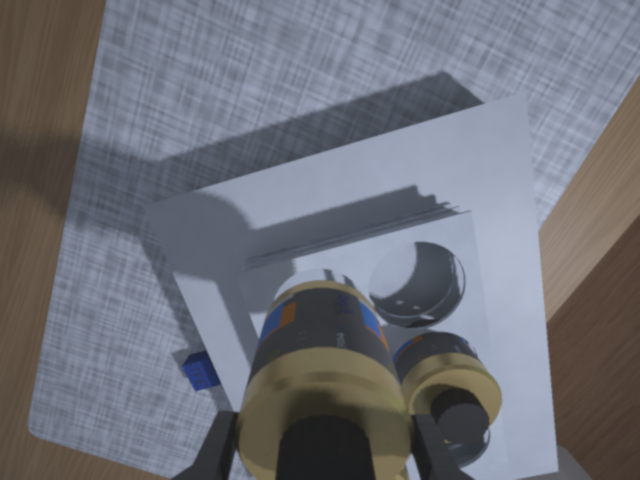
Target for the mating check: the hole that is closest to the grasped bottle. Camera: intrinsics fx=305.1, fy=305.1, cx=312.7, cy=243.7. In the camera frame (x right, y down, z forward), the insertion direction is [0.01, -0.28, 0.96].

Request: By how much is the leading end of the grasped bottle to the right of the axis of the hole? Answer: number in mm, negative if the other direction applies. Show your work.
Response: Leading end at (321, 329), hole at (319, 312)
Gap along the axis ≈ 45.3 mm
Pushed straight in, it lands at (320, 291)
Its miss has a component of 1.5 px to the right
Scale that way ≈ 1.49 px/mm
Offset = 1.5 / 1.49 = 1.0 mm
=> 1.0
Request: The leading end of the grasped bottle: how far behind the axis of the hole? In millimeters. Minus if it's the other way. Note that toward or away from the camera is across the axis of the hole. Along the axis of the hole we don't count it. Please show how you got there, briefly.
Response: Leading end at (321, 329), hole at (319, 312)
Gap along the axis ≈ 45.3 mm
Pushed straight in, it lands at (320, 291)
Its miss has a component of 20.4 px toward the viewer
Scale that way ≈ 1.35 px/mm
Offset = 20.4 / 1.35 = 15.1 mm
=> -15.1
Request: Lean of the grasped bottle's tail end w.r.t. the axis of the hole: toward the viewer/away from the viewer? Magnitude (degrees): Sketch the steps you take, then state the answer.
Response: If it were straight, the grasped bottle would be seen about 32° from end-on
It's seen about 36° from end-on
Its tail end leans 36 - 32 = 4° away from the viewer, so its leading end points toward the viewer
=> 4 deg away
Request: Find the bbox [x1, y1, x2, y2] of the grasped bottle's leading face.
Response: [268, 282, 374, 371]
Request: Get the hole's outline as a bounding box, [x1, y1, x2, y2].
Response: [272, 268, 365, 352]
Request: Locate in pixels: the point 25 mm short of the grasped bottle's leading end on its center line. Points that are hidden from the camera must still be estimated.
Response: (322, 363)
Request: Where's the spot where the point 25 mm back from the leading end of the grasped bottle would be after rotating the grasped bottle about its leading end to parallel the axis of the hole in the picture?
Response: (321, 360)
